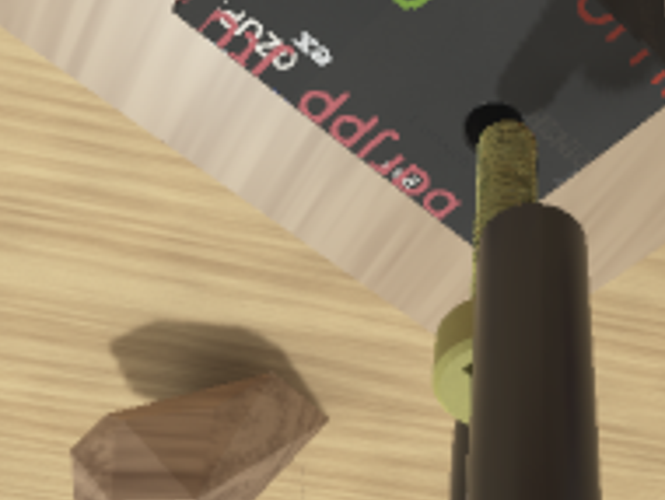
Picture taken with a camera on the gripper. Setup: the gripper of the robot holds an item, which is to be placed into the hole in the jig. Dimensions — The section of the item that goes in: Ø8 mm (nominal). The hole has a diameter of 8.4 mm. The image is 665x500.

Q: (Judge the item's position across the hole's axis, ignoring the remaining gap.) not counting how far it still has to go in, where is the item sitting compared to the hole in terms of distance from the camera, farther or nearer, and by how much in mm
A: nearer, 2.7 mm
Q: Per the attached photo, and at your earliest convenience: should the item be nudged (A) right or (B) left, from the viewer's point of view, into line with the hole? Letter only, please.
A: B
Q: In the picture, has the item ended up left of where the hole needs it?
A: No
